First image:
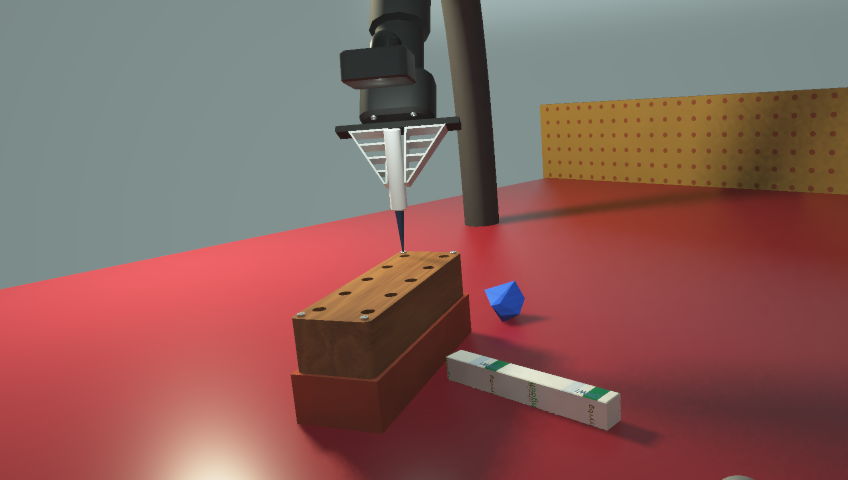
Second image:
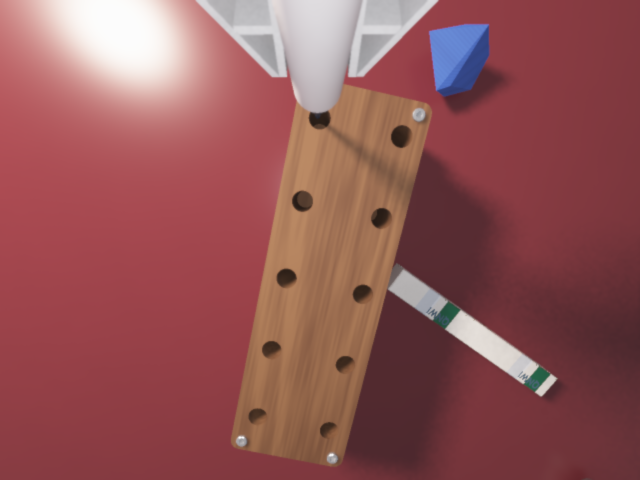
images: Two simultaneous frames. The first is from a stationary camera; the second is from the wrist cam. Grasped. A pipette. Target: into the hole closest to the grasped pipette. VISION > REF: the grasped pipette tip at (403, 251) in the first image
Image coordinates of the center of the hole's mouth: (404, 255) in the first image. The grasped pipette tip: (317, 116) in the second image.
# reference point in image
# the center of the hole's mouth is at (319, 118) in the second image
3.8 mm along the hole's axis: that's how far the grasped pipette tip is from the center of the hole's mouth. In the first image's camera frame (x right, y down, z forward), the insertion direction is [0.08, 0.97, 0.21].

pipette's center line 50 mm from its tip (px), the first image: (397, 193)
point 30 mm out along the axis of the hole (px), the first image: (401, 221)
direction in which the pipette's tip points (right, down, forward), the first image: [0.08, 0.97, 0.21]
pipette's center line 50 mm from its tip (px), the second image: (317, 72)
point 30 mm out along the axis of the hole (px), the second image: (320, 97)
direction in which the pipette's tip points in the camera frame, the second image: [0.00, -0.15, 0.99]
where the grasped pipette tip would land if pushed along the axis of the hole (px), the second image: (317, 118)
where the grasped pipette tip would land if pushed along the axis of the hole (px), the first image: (403, 256)
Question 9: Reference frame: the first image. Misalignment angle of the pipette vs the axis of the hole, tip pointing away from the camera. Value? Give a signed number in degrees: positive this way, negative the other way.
0.0
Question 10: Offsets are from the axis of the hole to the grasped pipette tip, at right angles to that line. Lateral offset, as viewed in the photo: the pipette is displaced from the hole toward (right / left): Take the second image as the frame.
Left
